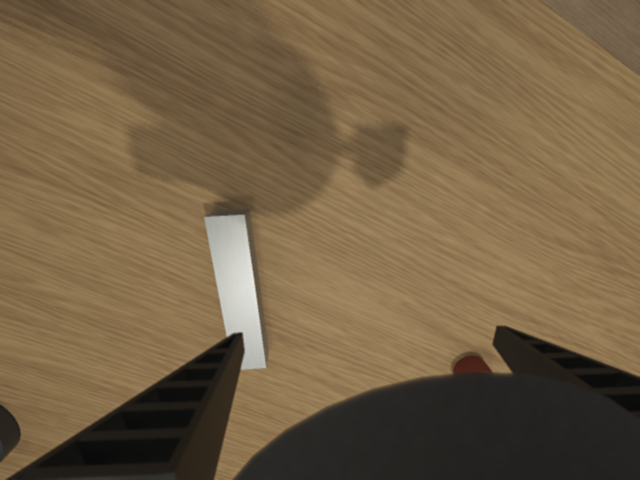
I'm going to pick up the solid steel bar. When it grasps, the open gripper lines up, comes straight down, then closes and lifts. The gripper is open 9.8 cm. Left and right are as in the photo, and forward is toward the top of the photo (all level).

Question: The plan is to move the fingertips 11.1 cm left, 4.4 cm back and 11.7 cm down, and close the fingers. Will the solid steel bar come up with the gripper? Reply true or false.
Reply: true

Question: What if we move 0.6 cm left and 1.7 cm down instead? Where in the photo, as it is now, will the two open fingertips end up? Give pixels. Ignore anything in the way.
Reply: (238, 316) and (457, 311)

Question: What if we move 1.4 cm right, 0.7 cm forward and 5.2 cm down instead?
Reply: (289, 267) and (464, 264)

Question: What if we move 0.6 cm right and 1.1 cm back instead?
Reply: (261, 364) and (502, 357)

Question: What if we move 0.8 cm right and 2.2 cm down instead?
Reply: (271, 309) and (480, 304)
